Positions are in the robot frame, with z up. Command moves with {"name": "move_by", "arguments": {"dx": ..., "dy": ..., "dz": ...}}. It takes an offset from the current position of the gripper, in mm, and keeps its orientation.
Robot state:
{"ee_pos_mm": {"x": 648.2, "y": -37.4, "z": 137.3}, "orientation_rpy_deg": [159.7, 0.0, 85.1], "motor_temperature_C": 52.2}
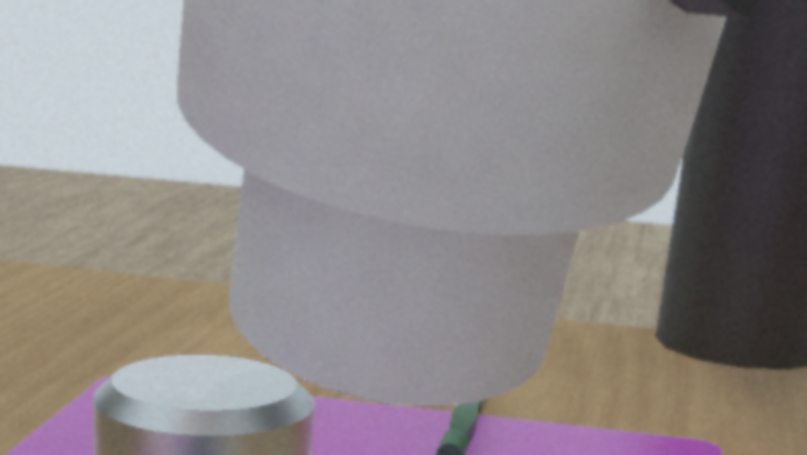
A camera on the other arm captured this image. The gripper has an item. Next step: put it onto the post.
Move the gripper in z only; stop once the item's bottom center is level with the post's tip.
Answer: {"name": "move_by", "arguments": {"dx": 0.0, "dy": 0.0, "dz": -7.4}}
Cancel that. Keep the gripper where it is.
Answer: {"name": "move_by", "arguments": {"dx": 0.0, "dy": 0.0, "dz": 0.0}}
